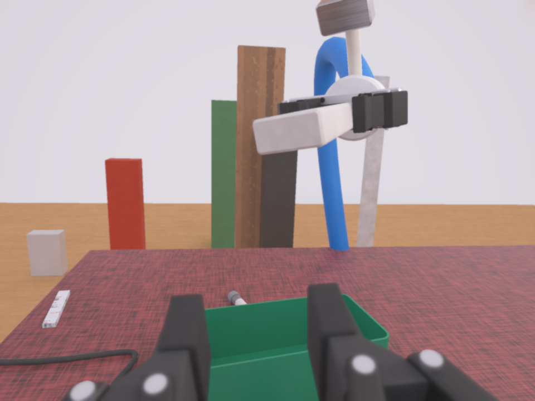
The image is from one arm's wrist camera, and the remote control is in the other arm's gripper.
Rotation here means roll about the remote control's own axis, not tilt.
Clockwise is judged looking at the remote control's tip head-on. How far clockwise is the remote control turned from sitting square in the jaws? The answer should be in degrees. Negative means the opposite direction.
-4.7
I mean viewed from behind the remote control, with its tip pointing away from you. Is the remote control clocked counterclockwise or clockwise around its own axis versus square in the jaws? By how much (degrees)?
clockwise, 4.7°
